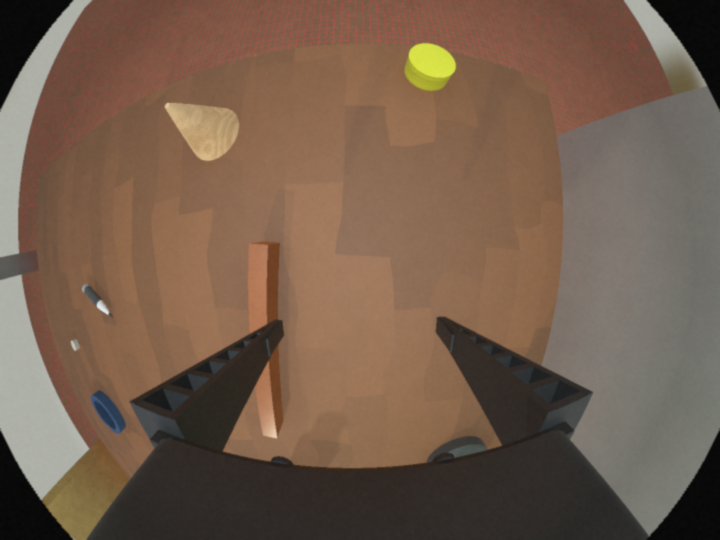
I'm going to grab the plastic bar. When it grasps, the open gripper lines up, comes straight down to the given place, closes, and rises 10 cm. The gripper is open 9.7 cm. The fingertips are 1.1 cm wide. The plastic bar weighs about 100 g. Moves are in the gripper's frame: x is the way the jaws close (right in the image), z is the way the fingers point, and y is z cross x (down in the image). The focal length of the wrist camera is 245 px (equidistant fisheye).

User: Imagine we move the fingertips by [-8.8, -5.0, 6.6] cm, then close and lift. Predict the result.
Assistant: It's held firmly, and lifts cleanly.

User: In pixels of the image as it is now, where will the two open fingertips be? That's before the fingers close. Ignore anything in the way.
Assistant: [214, 246] and [311, 241]

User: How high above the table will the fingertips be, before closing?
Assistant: 1.0 cm
